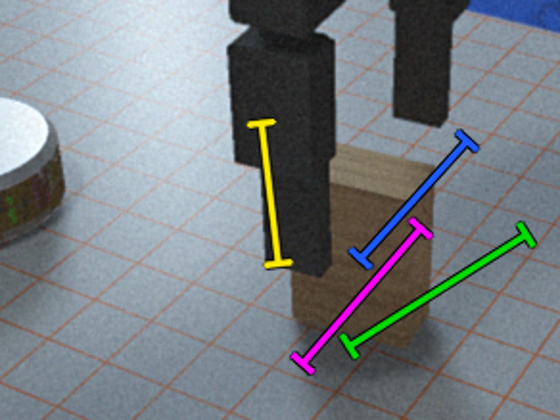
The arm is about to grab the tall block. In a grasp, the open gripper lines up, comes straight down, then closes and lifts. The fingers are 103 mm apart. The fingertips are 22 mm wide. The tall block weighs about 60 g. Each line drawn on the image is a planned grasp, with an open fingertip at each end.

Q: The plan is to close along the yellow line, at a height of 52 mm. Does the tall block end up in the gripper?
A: No
